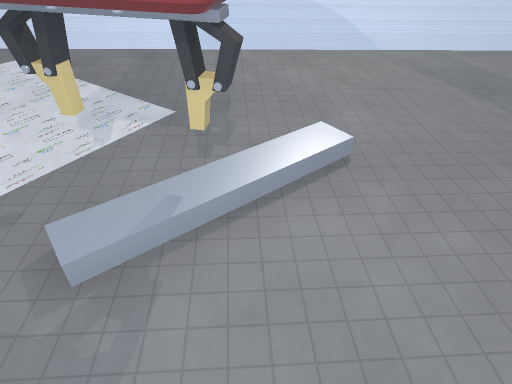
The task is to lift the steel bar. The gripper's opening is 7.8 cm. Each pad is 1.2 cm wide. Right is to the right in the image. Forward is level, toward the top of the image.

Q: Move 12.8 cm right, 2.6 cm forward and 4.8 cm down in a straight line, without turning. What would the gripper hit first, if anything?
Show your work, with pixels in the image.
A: Path of the gripper's tip: [134, 118] to [318, 163]
Height above the table: 4.9 cm to 0.1 cm
After 12.8 cm, a finger hits the steel bar at [255, 158].
Answer: The steel bar
